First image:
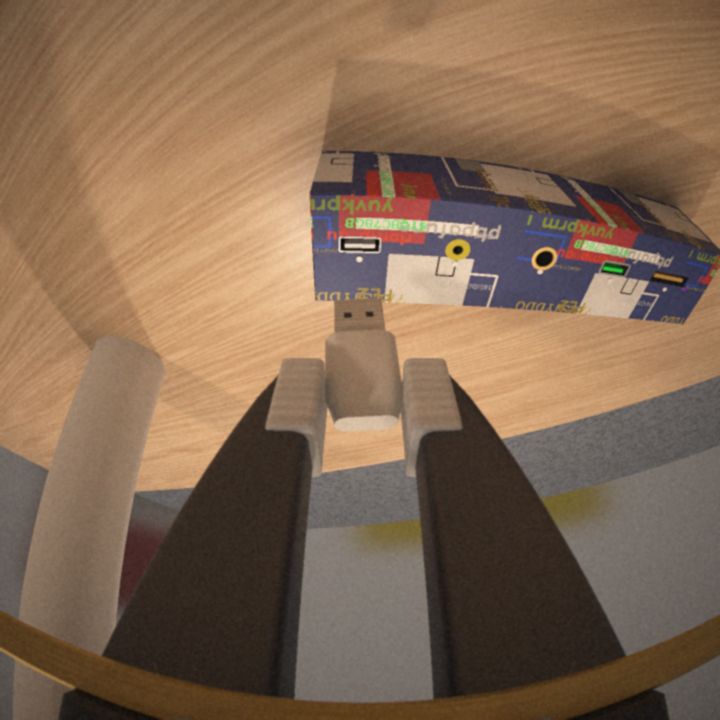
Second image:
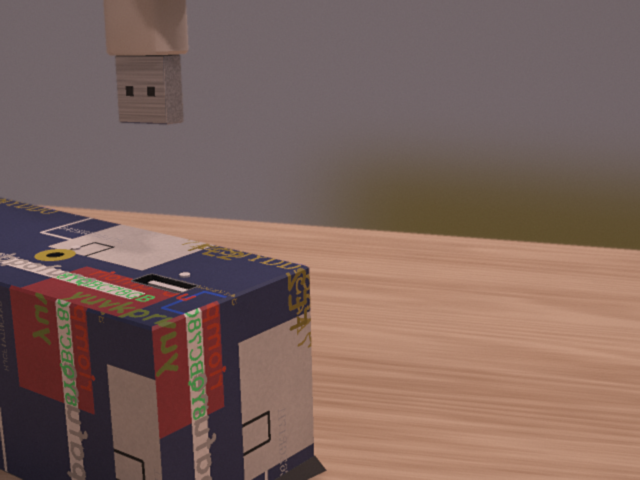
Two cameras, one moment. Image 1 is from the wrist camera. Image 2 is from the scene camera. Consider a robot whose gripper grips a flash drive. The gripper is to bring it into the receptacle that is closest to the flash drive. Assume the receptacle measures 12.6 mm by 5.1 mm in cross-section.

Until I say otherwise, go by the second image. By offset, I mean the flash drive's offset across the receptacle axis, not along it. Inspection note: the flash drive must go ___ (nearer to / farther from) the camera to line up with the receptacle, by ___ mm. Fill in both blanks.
Farther from, 1.0 mm

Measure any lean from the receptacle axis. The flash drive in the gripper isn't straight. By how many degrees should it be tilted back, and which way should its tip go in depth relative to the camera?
6°, tip away from the camera

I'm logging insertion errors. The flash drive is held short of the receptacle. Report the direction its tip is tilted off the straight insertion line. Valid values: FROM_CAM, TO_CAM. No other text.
TO_CAM

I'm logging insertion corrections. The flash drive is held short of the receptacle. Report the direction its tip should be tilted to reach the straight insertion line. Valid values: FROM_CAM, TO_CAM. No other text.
FROM_CAM
